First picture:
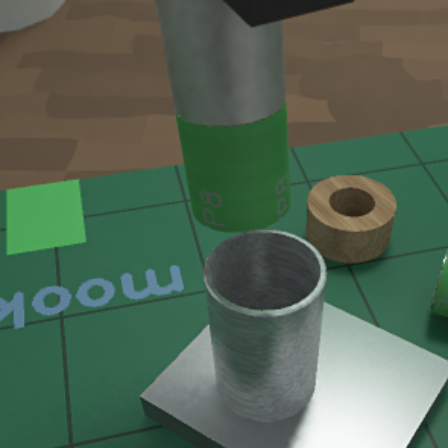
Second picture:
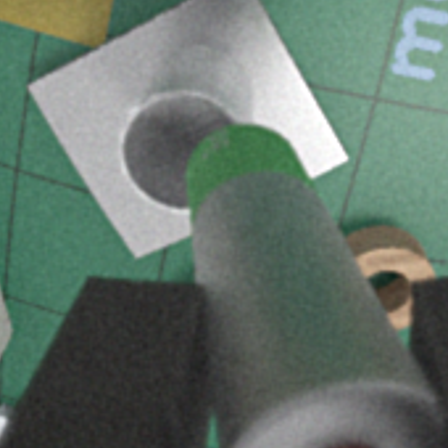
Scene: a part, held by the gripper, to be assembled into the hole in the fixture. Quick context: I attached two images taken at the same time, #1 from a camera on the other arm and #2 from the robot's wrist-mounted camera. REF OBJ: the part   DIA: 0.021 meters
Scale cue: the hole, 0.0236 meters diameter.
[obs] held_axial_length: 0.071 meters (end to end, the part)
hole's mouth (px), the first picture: [265, 269]
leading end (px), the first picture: [241, 206]
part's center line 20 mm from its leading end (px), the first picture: [231, 112]
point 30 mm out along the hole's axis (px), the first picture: [264, 142]
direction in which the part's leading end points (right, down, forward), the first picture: [0.06, 0.70, 0.71]
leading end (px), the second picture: [244, 176]
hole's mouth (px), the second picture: [182, 155]
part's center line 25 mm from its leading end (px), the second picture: [264, 242]
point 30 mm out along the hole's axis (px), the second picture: [160, 228]
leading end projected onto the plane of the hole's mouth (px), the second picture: [245, 160]
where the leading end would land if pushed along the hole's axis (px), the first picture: [243, 234]
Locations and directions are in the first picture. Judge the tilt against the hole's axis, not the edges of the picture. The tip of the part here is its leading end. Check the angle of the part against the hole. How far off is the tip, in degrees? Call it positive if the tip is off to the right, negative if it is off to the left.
+4°
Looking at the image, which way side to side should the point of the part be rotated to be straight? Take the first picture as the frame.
Left
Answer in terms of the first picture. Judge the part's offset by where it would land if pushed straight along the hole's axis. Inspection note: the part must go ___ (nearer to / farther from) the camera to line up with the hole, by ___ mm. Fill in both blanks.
Nearer to, 11 mm
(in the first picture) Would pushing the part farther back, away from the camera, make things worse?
Yes
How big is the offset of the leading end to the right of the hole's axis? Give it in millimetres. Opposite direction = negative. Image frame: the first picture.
-5
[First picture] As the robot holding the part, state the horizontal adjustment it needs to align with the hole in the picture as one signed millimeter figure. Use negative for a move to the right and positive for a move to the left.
-5 mm
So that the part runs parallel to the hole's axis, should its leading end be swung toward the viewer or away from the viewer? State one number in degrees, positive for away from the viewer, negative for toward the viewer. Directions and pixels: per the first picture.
8
